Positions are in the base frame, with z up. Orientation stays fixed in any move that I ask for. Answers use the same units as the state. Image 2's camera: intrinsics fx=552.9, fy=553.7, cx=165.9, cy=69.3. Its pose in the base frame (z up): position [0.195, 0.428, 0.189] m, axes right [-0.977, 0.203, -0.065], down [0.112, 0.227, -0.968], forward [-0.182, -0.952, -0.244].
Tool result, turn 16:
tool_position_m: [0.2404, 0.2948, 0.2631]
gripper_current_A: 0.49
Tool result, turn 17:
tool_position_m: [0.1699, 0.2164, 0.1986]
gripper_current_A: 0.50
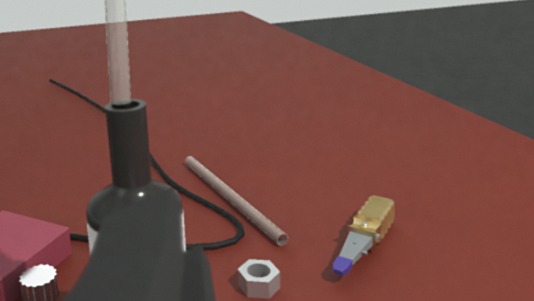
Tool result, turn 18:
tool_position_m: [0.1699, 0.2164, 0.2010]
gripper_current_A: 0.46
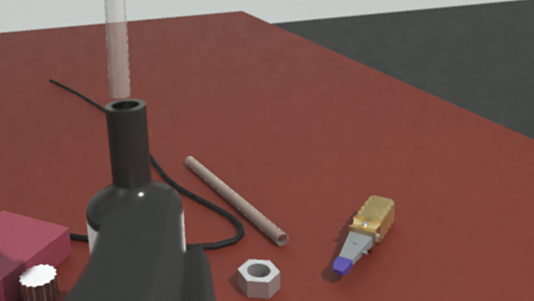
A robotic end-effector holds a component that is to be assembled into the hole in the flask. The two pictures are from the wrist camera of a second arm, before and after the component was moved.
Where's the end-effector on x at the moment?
0.1699 m
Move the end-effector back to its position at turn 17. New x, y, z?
[0.1699, 0.2164, 0.1986]
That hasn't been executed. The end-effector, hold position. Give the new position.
[0.1699, 0.2164, 0.2010]
